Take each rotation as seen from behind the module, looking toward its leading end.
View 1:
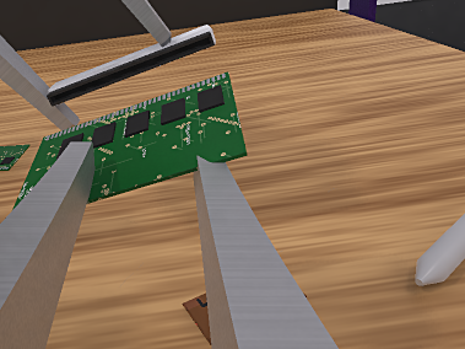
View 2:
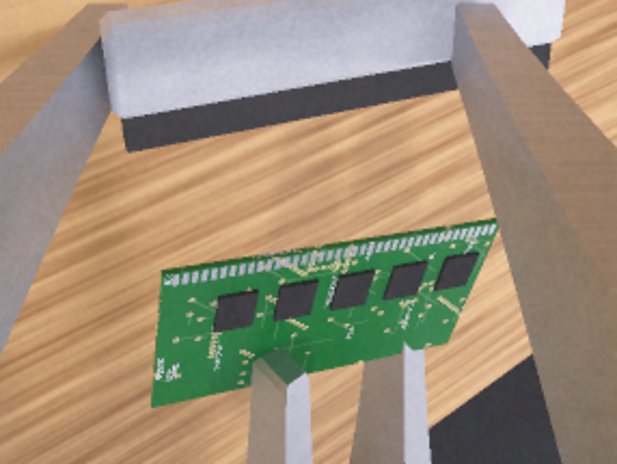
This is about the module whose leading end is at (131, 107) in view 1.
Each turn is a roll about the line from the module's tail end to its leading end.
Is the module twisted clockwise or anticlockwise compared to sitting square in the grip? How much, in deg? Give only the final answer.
anticlockwise, 22 degrees
